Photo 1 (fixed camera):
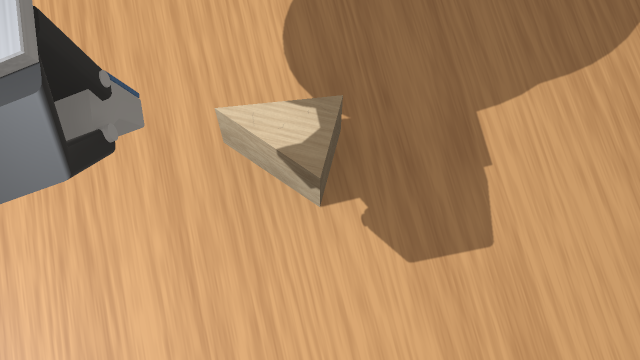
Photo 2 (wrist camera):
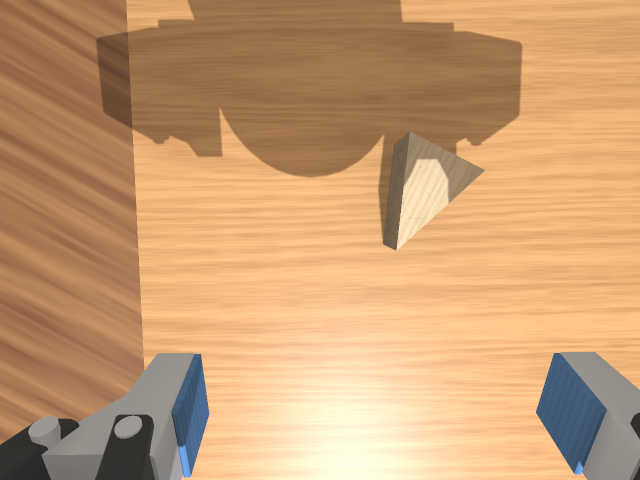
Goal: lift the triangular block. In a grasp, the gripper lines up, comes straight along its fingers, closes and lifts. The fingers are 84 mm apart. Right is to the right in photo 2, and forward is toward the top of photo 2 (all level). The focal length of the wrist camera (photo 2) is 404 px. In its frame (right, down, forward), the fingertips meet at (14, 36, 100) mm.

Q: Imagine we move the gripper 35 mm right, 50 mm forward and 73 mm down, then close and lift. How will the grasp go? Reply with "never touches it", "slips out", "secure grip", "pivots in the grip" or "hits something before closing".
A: secure grip

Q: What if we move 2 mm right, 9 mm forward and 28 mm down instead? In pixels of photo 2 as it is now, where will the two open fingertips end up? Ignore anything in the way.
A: (234, 317) and (500, 316)

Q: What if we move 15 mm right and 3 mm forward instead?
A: (266, 372) and (603, 371)
